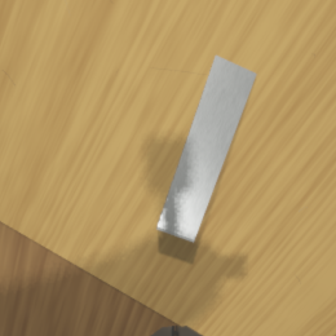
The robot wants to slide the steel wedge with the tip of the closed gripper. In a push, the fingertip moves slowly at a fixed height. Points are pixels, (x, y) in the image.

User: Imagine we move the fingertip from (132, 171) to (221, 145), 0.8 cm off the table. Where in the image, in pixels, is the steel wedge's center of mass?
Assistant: (195, 176)

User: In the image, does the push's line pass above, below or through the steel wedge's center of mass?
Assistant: Above it

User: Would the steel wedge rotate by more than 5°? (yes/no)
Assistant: yes
